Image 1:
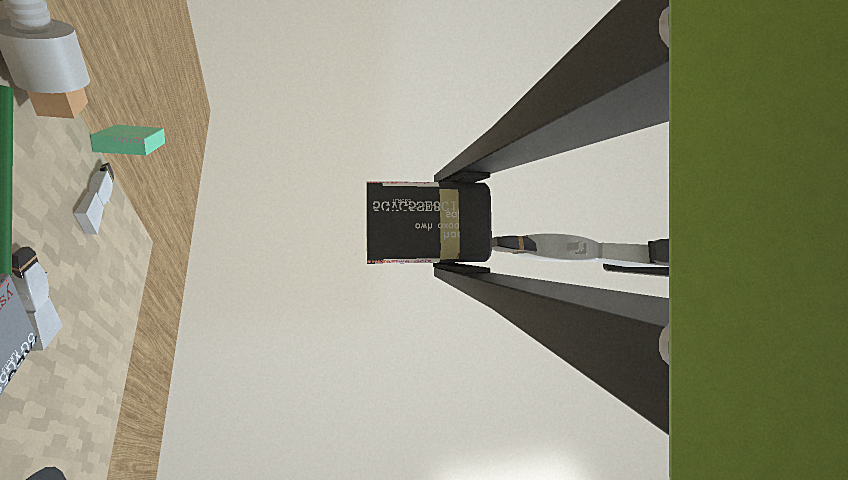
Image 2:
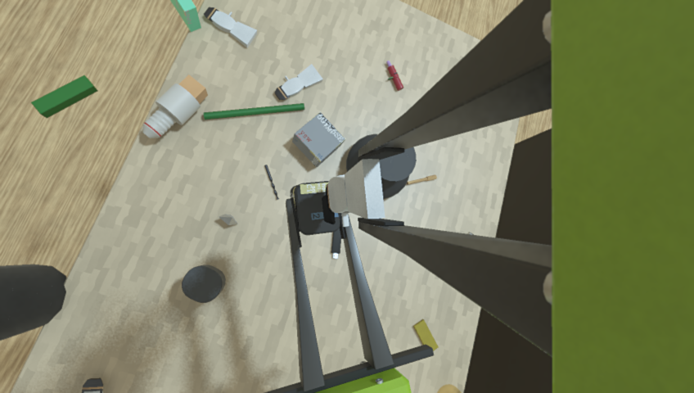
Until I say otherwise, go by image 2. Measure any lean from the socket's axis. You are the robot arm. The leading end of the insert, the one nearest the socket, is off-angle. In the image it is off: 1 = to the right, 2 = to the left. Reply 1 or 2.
2

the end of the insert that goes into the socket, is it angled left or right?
left

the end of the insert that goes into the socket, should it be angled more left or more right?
right

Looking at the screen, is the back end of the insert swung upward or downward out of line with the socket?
upward

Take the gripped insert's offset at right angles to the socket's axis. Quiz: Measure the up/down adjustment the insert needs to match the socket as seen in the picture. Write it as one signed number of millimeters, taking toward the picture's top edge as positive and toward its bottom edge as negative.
-8.5 mm

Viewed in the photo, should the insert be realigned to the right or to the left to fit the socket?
Right
